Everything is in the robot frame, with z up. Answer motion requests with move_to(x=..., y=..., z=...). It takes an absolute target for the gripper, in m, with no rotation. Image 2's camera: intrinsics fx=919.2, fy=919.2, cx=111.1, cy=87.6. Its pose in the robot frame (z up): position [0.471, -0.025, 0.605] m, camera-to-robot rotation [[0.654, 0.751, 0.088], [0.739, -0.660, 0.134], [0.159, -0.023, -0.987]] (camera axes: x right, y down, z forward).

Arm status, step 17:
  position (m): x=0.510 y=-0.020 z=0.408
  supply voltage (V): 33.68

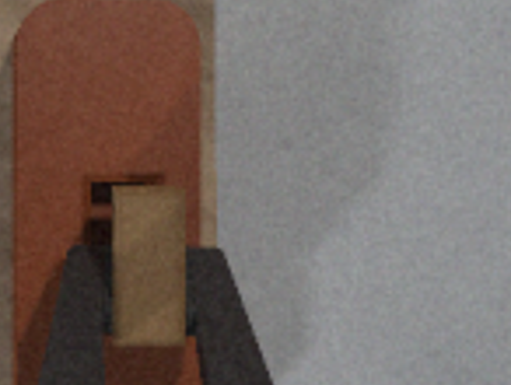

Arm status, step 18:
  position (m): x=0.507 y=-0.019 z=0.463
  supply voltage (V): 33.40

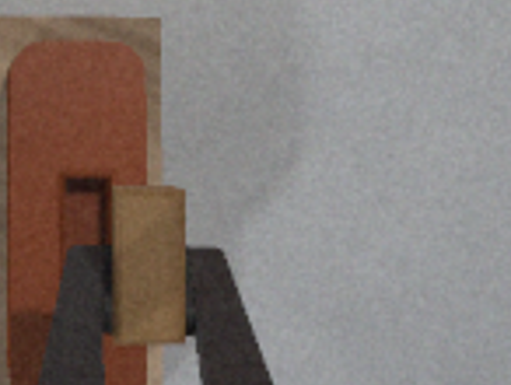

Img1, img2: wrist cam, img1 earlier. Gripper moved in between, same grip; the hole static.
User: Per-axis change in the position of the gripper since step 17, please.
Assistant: x=-0.003 y=0.001 z=0.055

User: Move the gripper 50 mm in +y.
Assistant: move_to(x=0.507, y=0.031, z=0.463)

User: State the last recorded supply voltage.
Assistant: 33.40 V
